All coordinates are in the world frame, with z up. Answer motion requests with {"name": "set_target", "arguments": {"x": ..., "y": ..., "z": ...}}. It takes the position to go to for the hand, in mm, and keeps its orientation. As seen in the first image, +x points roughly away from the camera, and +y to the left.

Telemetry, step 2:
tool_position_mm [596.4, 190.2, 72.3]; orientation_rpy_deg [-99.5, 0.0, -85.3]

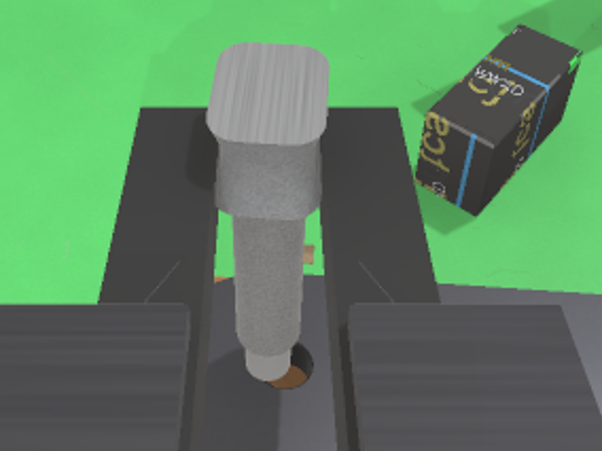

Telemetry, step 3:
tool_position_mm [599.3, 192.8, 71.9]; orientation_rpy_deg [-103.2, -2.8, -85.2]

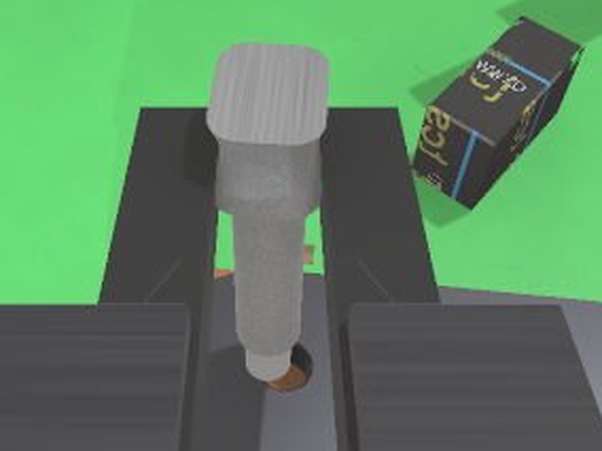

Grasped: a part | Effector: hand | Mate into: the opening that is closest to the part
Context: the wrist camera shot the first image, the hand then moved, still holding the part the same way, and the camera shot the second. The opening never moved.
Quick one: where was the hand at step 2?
[596.4, 190.2, 72.3]

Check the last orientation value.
[-103.2, -2.8, -85.2]

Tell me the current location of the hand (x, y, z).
[599.3, 192.8, 71.9]
